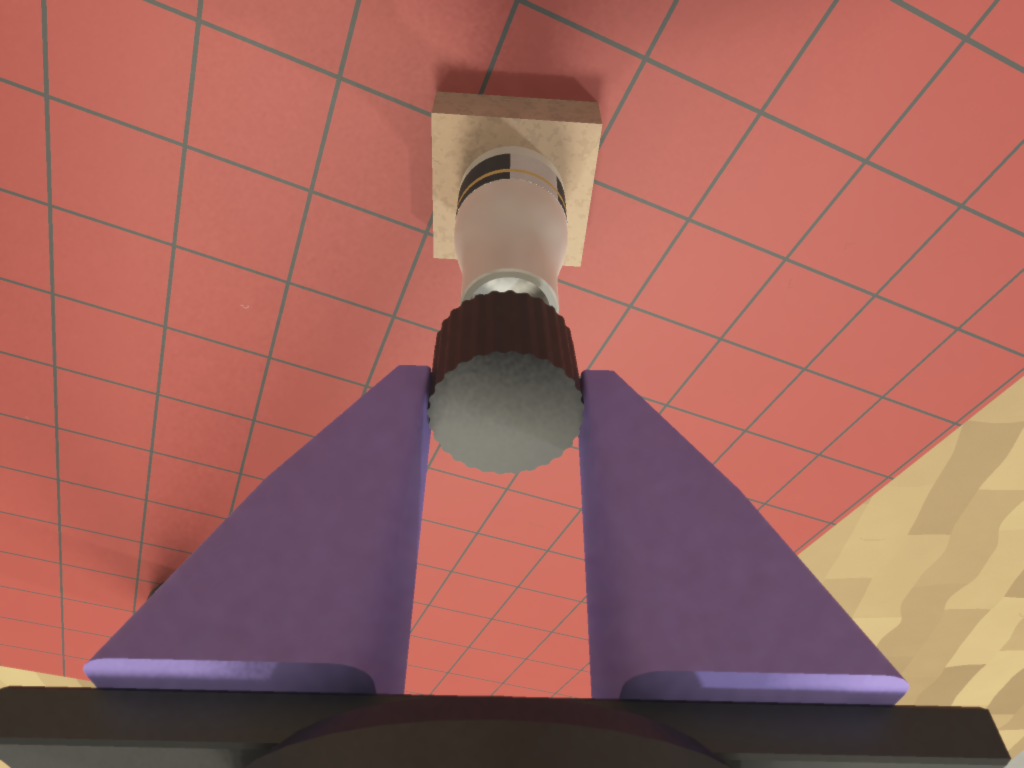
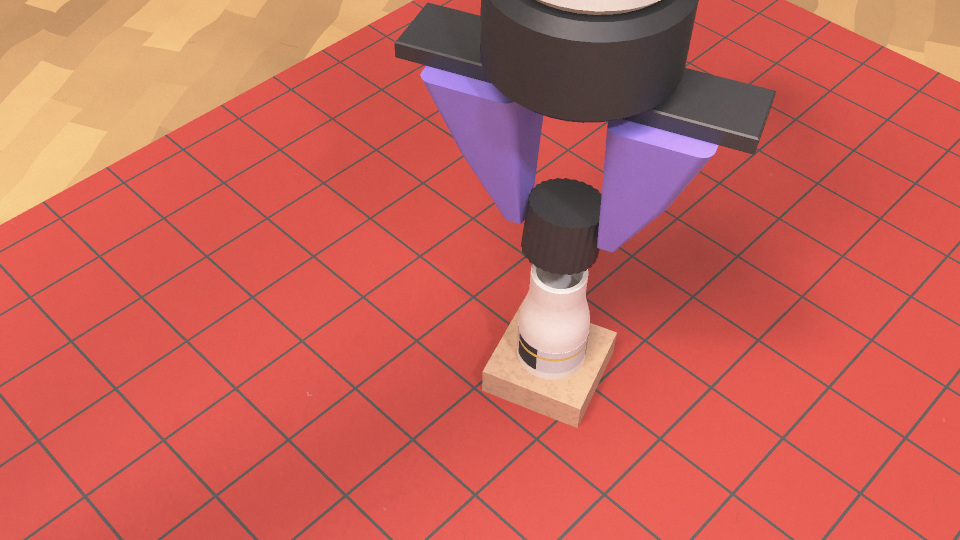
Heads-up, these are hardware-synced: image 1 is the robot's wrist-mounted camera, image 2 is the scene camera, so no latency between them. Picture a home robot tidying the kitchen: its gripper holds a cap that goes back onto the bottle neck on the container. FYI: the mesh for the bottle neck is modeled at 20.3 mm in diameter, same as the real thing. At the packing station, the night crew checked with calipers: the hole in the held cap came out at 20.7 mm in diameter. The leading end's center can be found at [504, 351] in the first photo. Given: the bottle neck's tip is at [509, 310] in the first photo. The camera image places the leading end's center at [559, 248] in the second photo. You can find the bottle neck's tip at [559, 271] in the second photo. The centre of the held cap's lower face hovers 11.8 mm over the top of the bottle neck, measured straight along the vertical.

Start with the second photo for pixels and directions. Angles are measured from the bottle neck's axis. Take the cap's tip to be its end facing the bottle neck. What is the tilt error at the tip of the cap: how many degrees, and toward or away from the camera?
7° toward the camera
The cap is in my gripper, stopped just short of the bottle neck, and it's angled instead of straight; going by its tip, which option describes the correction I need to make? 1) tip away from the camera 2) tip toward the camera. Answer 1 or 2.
1
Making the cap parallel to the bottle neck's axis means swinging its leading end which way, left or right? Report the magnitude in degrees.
4 degrees right
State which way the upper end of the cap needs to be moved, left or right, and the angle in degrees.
Left, 4 degrees
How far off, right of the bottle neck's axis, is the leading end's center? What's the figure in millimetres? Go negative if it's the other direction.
-0.9
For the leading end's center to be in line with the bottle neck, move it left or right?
Right
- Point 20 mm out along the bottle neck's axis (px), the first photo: [507, 378]
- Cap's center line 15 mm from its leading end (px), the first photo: [505, 398]
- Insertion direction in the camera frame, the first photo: [0.01, -0.69, 0.73]
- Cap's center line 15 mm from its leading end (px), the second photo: [566, 214]
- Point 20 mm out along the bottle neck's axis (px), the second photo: [563, 231]
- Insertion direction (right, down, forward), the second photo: [-0.01, 0.66, 0.75]
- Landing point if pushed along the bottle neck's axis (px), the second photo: [557, 271]
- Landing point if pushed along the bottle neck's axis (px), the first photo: [505, 313]
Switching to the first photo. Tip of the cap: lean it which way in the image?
Right
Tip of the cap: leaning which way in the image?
Left
